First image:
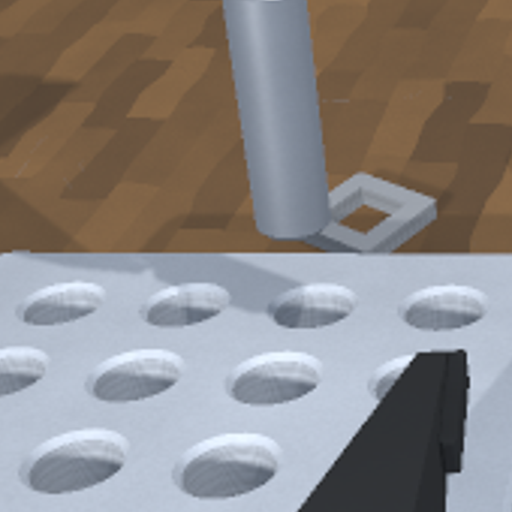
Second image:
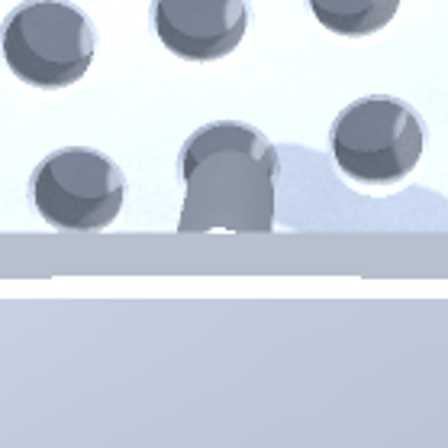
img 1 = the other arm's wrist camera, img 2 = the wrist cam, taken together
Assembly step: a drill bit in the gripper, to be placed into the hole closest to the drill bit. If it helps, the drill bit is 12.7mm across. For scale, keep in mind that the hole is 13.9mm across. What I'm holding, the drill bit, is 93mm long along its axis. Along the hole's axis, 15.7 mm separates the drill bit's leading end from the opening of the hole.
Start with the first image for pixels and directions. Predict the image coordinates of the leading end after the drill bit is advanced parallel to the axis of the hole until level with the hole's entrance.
(307, 308)
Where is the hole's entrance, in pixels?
(312, 305)
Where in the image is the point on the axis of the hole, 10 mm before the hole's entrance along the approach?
(304, 255)
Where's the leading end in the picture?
(294, 228)
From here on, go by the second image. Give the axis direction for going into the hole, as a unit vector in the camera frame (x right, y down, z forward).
[0.01, -0.36, 0.93]
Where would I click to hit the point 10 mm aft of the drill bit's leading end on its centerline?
(228, 210)
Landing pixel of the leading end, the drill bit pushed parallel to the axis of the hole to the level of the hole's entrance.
(230, 163)
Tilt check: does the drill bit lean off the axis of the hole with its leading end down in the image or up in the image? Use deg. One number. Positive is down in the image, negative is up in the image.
0
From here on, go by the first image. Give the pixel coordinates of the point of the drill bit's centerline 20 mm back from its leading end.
(280, 117)
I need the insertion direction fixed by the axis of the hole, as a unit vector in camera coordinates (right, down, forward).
[0.06, 0.85, 0.53]
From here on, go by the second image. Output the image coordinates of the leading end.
(230, 191)
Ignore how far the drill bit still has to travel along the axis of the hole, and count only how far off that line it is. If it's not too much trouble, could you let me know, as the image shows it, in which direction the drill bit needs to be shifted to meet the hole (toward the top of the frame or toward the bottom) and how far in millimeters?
Toward the bottom of the frame, 1.0 mm
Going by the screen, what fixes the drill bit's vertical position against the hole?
Bring it lower
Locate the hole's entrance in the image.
(227, 170)
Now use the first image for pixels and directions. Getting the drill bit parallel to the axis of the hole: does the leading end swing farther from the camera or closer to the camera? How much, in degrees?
1° closer
